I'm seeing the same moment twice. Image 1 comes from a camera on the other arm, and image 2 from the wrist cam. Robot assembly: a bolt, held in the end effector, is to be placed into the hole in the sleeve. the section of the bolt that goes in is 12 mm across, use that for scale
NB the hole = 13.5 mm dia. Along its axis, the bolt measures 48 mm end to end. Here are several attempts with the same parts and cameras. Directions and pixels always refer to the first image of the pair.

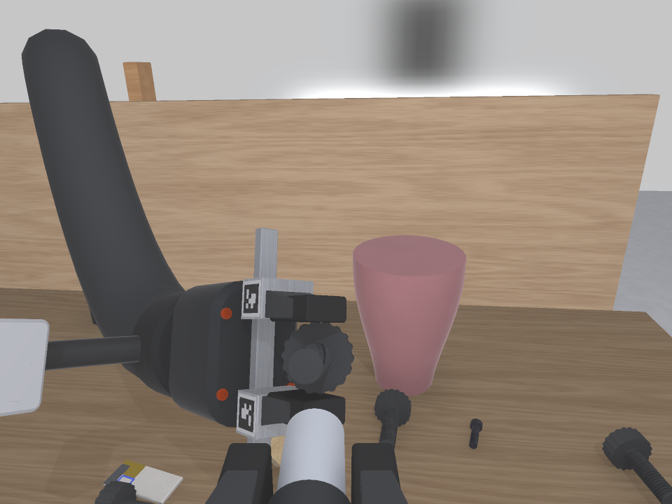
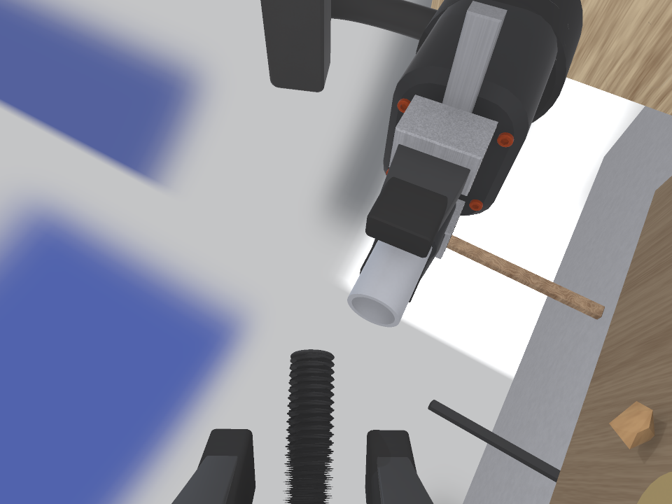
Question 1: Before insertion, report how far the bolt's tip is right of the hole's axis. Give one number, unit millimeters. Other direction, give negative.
-4.7
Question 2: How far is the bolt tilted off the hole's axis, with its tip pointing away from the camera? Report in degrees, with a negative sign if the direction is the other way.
-25
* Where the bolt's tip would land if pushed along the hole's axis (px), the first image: x=300, y=406

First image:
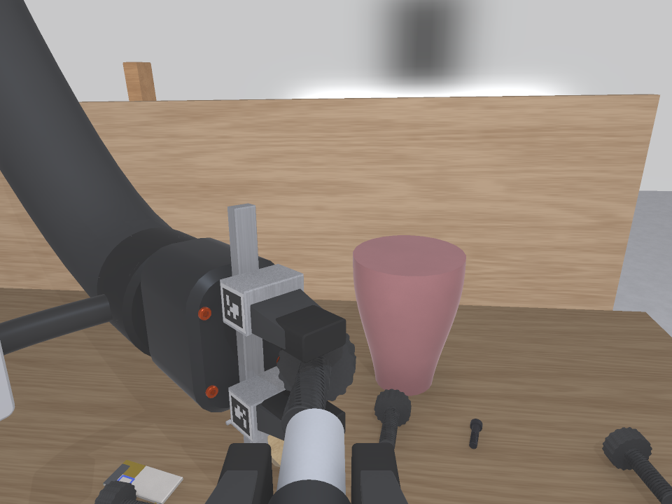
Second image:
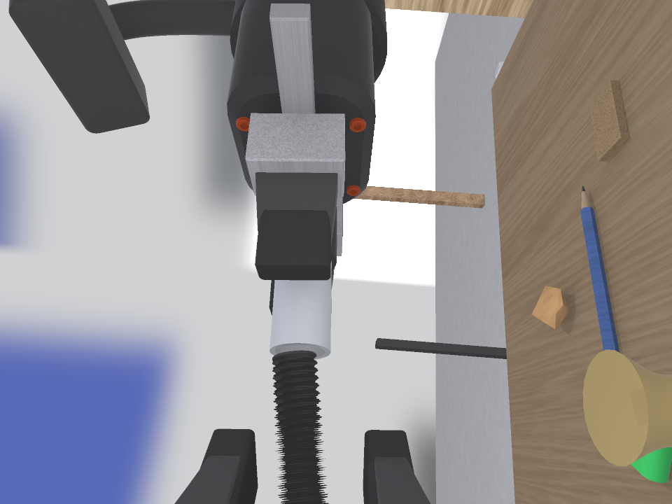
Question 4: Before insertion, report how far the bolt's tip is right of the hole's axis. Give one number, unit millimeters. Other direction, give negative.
-4.1
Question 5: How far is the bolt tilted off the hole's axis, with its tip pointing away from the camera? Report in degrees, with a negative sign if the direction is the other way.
-6
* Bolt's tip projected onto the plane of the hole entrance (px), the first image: x=300, y=429

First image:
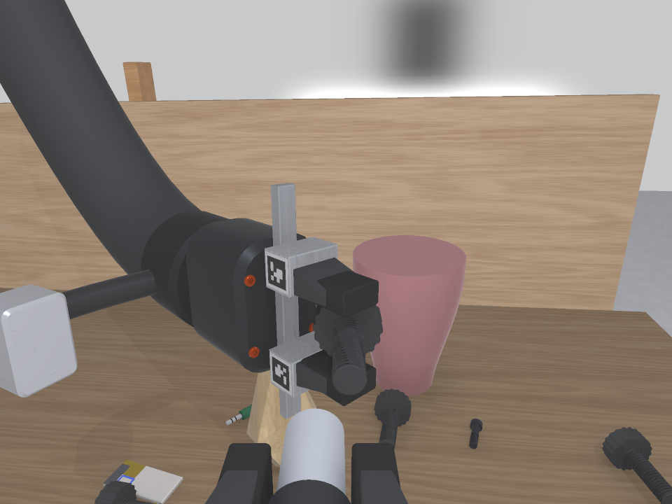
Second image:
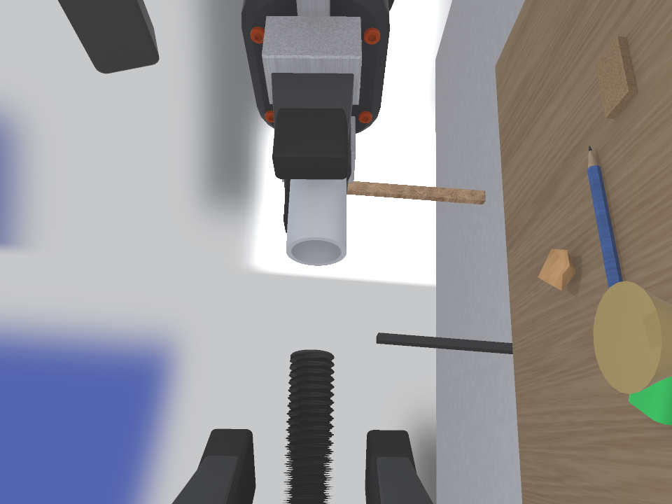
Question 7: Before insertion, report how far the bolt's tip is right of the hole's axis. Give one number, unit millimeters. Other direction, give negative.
10.5
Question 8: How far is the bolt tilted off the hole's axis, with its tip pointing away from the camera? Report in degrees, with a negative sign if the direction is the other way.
0
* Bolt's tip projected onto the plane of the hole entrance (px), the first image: x=352, y=431

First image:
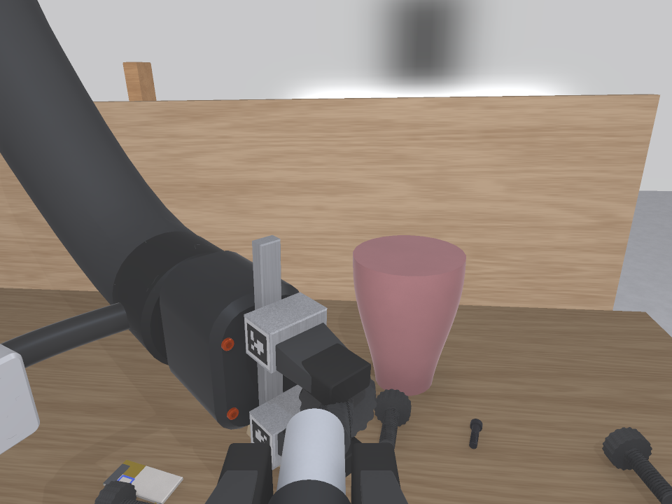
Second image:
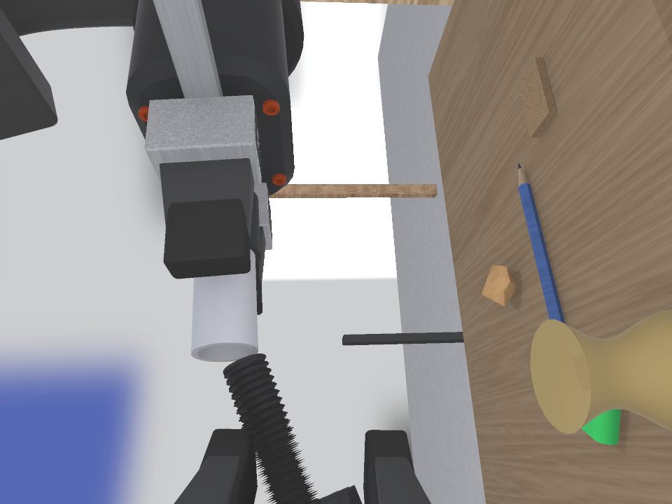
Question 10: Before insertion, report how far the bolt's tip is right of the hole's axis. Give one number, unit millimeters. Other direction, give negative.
4.5
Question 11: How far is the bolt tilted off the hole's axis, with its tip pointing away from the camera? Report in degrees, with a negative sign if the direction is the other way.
-18
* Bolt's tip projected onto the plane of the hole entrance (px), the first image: x=330, y=445

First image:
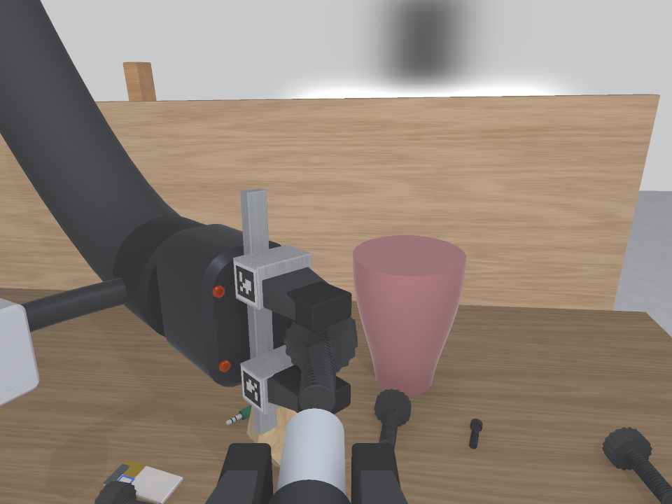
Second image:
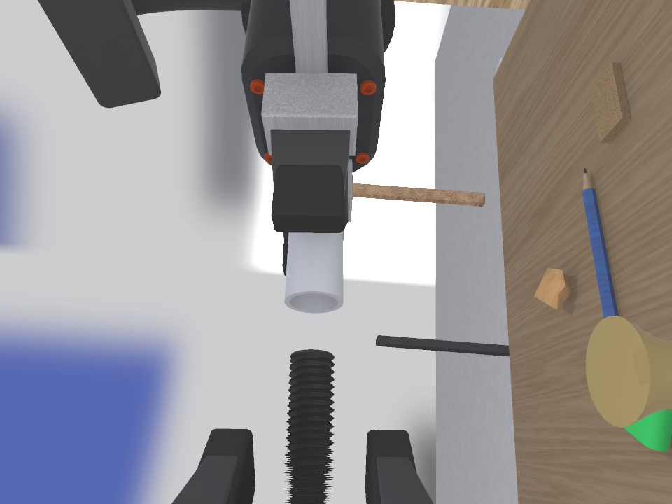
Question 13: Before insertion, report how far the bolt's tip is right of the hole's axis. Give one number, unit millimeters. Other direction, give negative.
0.0
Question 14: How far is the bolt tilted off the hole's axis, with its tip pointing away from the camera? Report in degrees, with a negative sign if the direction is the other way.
0
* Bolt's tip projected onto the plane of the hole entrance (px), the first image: x=315, y=433

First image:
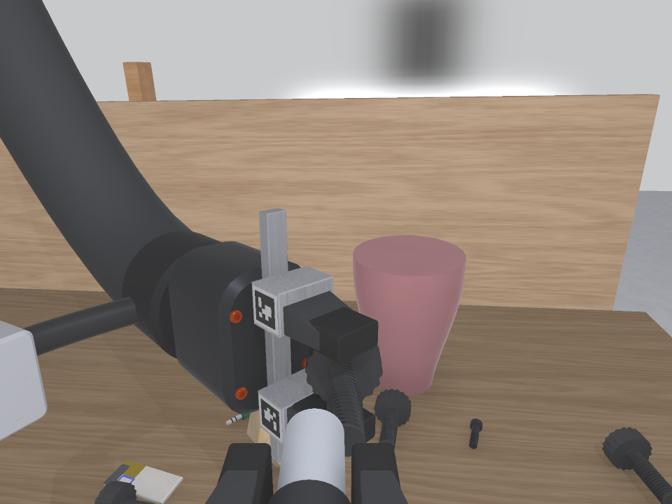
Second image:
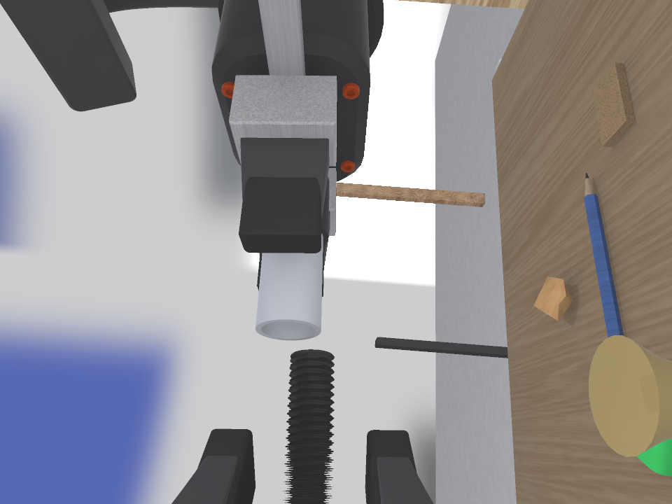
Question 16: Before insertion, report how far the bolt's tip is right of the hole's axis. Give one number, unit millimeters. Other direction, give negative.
8.9
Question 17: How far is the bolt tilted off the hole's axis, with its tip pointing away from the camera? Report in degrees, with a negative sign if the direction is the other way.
0
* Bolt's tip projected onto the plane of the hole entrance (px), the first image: x=346, y=450
